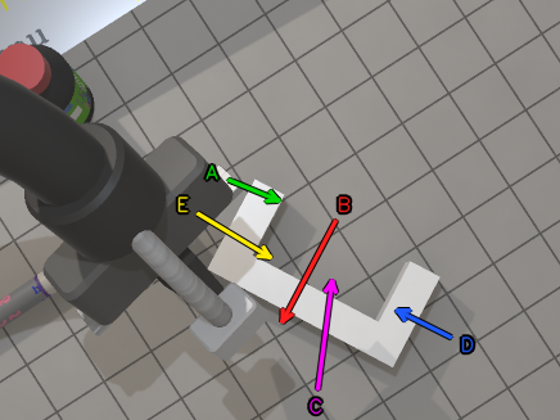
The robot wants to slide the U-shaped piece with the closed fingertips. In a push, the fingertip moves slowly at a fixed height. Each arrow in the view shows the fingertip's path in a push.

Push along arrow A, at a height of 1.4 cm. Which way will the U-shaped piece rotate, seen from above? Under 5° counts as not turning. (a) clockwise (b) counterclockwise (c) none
a
